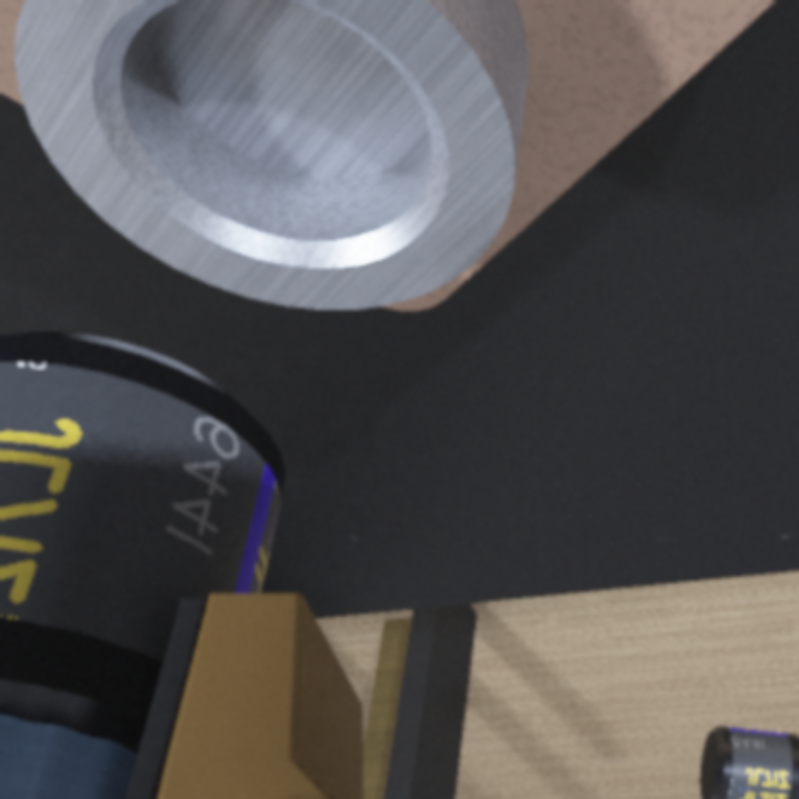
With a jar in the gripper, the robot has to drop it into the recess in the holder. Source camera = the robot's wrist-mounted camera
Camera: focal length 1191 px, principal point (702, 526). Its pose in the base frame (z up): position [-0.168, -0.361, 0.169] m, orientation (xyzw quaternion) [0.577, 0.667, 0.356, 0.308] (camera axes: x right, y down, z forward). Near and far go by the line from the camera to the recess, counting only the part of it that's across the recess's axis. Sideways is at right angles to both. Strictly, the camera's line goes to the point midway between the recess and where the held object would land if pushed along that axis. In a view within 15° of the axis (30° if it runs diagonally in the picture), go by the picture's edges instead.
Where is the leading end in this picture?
(114, 427)

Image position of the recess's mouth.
(276, 142)

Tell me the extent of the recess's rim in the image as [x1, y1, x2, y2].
[115, 5, 428, 253]

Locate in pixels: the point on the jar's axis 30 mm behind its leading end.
(2, 768)

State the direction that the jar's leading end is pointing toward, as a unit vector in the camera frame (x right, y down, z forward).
[0.01, -0.85, 0.52]

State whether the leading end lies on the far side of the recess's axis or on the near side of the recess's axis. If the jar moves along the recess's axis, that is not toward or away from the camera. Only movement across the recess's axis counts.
Far side

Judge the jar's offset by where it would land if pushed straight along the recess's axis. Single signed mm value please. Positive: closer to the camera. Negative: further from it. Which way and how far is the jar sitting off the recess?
-3.8

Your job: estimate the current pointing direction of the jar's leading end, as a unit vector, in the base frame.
[-0.04, 0.00, -1.00]

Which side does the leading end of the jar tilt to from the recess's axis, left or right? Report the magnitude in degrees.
Left, 1 degree

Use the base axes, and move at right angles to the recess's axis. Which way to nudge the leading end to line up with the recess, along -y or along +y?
+y

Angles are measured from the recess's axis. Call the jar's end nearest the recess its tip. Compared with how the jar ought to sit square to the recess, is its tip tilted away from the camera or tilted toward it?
Toward it

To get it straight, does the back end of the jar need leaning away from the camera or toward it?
Toward the camera

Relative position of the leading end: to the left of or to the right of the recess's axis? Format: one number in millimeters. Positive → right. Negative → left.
-5.5

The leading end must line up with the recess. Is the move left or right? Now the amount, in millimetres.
Right, 5.5 mm

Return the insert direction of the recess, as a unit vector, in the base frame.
[0.00, 0.00, -1.00]

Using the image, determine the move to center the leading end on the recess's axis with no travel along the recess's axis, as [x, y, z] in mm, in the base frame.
[-1.4, 6.5, 0.0]
